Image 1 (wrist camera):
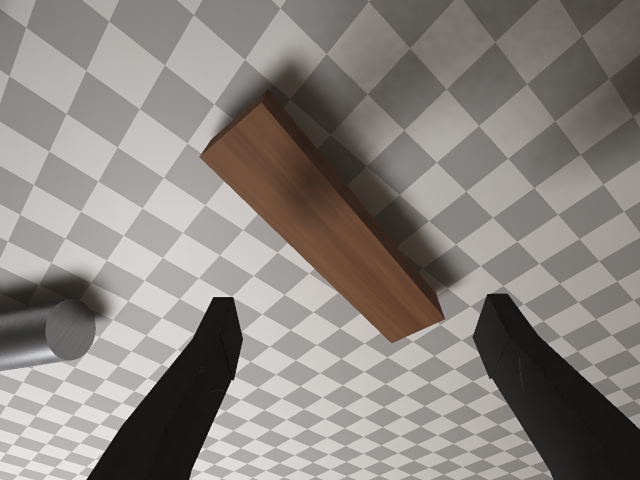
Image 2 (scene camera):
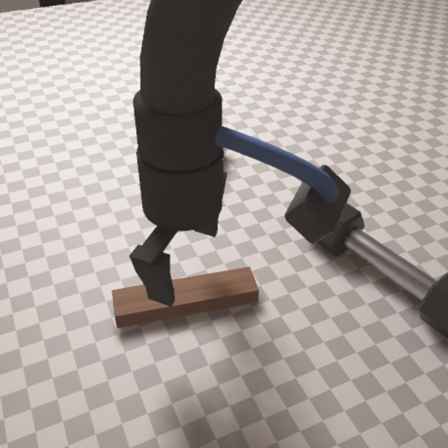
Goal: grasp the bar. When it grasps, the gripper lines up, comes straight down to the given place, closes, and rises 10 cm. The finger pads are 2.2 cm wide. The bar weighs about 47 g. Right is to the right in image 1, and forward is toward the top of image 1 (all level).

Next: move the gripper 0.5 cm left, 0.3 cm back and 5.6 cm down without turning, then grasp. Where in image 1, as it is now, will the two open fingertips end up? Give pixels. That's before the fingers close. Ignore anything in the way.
(250, 234) and (425, 231)

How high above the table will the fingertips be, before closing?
0.3 cm

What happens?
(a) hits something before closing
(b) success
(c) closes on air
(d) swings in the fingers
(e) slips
b

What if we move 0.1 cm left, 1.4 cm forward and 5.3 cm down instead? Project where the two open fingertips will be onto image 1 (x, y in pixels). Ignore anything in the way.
(255, 206) and (444, 203)

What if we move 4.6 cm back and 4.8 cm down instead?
(267, 309) and (425, 308)

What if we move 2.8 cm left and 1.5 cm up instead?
(141, 355) and (406, 353)

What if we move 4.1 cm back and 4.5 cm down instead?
(265, 306) and (427, 304)
